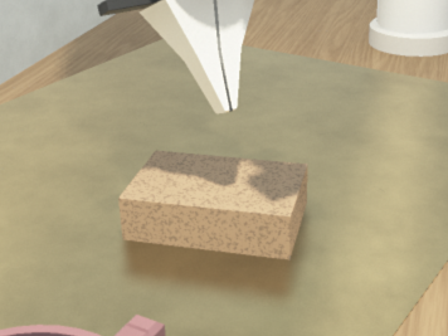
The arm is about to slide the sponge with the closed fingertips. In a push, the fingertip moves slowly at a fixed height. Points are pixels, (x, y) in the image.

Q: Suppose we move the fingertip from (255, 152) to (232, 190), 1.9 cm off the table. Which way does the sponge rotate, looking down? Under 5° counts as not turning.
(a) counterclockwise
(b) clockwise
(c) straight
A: b
